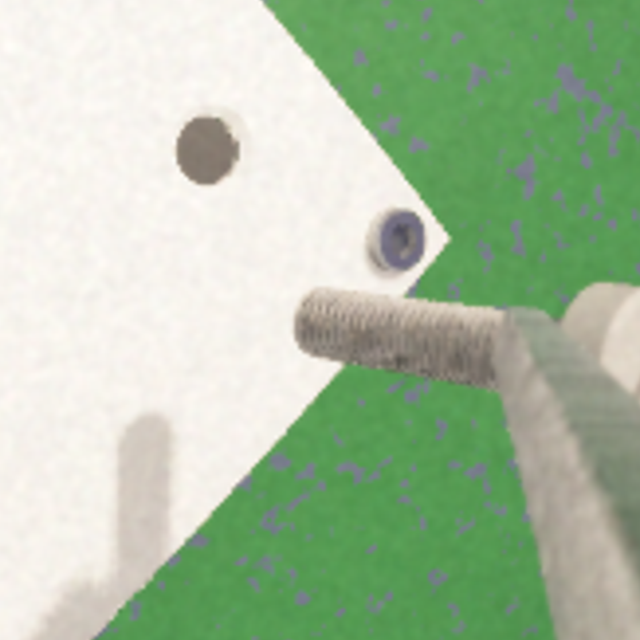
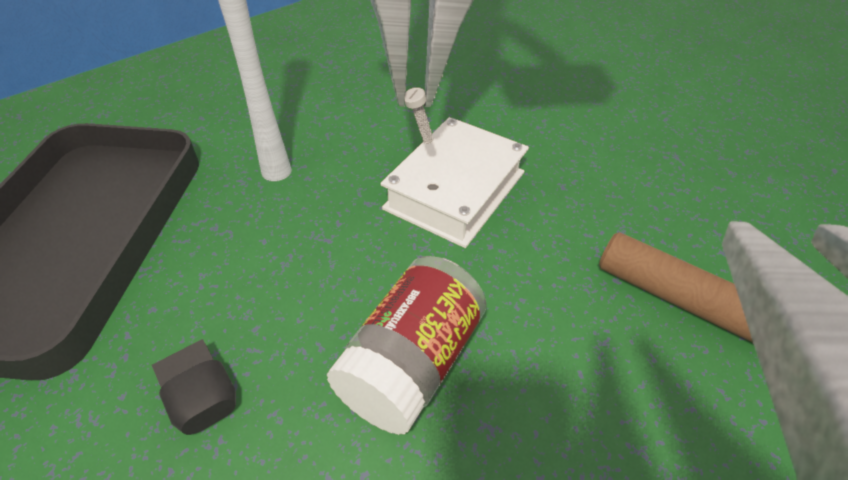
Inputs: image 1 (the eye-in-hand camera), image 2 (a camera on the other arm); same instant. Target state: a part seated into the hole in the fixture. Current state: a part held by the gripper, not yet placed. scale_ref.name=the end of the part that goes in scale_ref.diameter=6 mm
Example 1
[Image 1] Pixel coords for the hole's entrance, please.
(212,151)
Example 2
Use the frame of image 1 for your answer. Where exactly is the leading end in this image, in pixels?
(315,321)
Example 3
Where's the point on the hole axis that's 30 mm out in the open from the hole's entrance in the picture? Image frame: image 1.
(377,156)
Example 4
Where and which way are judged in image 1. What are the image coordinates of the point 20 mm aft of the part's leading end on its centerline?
(505,351)
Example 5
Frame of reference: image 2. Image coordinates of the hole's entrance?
(432,185)
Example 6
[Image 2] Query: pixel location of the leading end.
(428,140)
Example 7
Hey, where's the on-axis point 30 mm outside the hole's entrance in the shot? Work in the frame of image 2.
(434,143)
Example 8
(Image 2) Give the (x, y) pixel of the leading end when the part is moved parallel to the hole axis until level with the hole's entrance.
(428,170)
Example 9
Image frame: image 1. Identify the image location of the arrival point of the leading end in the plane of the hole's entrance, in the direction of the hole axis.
(206,292)
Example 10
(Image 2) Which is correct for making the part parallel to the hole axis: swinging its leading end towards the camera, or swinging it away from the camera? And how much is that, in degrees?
5° towards
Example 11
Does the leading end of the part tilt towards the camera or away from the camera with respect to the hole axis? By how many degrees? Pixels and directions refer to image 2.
5° away
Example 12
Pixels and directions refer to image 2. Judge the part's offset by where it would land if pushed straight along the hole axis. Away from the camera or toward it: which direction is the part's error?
Away from the camera.
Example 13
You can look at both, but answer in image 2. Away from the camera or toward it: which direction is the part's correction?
Toward the camera.
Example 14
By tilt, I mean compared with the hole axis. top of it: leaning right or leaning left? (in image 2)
left
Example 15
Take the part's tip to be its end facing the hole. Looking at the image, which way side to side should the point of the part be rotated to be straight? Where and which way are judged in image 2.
Left
